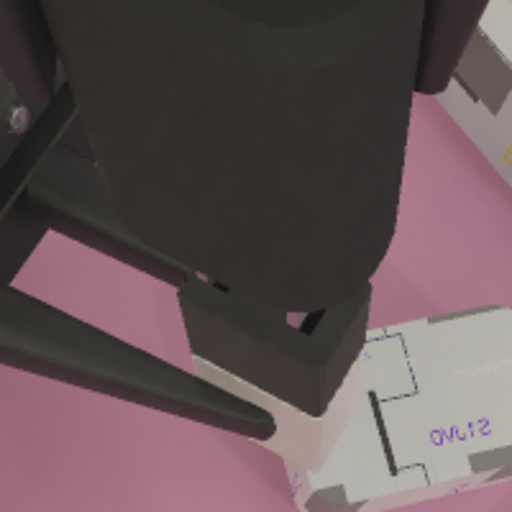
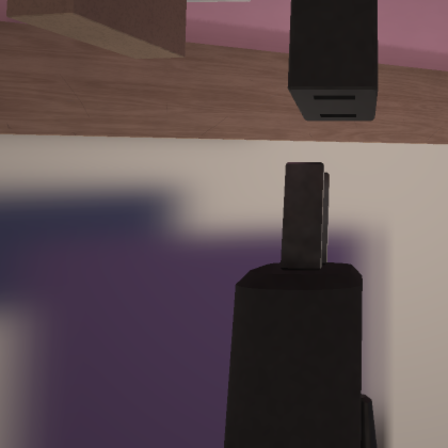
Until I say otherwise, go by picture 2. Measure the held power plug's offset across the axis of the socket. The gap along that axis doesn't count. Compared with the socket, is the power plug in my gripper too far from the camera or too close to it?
It's too far from the camera.

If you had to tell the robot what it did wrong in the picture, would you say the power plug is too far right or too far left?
I'd say it's too far left.

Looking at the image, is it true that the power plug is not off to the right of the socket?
Yes

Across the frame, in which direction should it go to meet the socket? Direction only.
right
